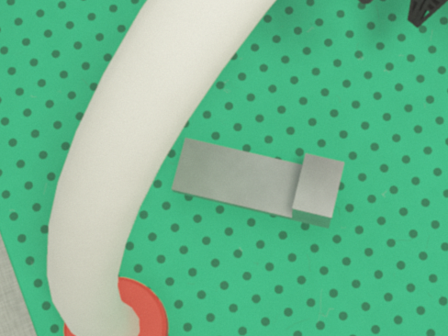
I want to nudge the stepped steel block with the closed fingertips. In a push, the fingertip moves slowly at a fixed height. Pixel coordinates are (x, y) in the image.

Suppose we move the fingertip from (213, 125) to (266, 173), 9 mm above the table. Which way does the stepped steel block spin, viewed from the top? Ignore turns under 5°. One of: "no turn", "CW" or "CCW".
CCW
